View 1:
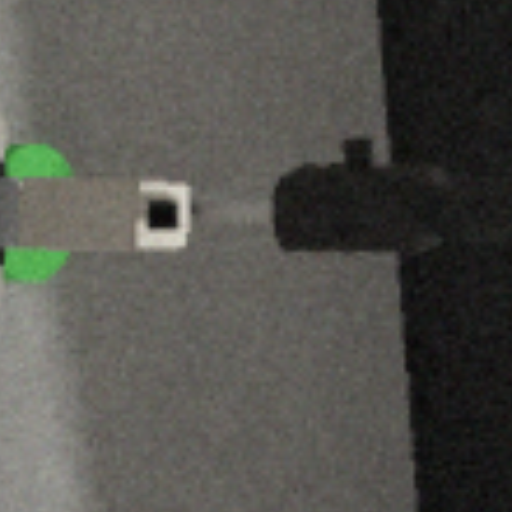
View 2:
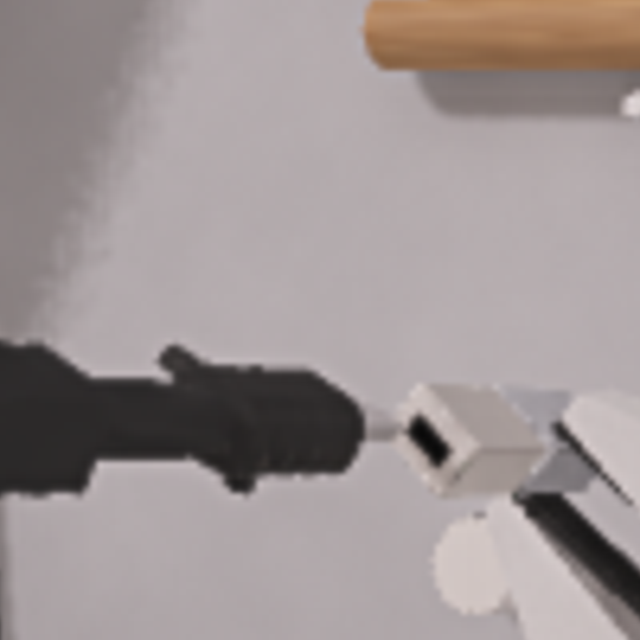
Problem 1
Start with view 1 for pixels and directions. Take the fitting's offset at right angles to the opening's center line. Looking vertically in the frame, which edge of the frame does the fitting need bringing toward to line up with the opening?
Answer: The bottom edge

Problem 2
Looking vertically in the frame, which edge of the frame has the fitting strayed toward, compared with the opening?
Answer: The top edge

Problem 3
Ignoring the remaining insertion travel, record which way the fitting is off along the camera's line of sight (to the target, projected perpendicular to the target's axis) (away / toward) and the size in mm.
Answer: Away, 3.1 mm

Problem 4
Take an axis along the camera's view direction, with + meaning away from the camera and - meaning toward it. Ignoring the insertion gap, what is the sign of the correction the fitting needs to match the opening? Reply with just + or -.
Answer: -

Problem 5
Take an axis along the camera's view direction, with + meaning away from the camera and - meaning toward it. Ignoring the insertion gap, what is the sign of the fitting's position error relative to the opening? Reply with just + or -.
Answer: +
